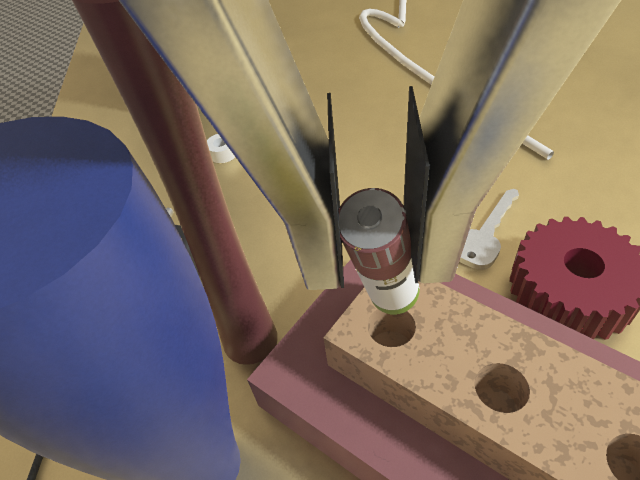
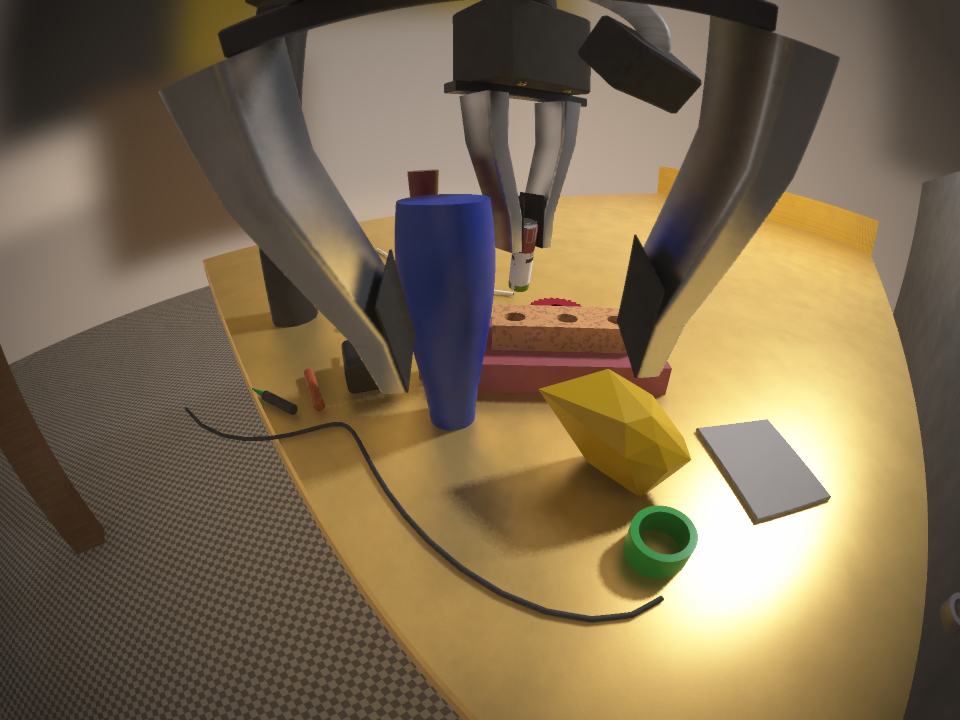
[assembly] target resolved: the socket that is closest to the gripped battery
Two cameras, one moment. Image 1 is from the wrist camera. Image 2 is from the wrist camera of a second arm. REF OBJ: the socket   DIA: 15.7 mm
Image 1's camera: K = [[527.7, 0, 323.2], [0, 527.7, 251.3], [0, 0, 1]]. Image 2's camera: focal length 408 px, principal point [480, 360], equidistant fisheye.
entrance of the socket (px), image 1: [391, 325]
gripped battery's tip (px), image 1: [394, 290]
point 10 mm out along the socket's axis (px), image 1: [391, 308]
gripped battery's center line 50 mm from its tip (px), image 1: [370, 218]
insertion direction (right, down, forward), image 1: [0.08, 0.63, 0.77]
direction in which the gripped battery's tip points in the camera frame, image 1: [0.22, 0.35, 0.91]
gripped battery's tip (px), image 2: [518, 286]
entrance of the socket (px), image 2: [514, 316]
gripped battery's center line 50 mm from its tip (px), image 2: [526, 223]
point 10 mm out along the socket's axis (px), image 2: [515, 303]
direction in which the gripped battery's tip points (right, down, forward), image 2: [-0.04, 0.66, 0.75]
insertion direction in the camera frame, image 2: [0.01, 0.87, 0.49]
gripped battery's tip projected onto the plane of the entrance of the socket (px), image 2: [517, 318]
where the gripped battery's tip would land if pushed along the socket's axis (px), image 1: [392, 333]
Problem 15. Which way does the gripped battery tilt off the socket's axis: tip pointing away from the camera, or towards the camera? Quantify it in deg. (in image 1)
away, 19 degrees
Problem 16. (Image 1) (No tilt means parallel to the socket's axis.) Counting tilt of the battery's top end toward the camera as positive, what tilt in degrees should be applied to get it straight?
-19°
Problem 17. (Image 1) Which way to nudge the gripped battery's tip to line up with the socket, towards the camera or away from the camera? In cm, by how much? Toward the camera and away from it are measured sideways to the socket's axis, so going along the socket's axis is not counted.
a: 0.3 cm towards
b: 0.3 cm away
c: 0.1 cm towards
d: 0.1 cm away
b
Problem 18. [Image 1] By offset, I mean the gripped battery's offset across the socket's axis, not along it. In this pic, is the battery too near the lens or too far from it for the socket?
Too near
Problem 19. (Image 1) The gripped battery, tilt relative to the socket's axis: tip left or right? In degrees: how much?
right, 6 degrees
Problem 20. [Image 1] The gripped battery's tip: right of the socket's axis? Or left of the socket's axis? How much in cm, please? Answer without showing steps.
0.0 cm
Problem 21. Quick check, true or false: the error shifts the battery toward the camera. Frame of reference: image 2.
True
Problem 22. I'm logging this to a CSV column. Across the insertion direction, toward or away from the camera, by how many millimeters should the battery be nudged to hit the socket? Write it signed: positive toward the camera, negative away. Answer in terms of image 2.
-2
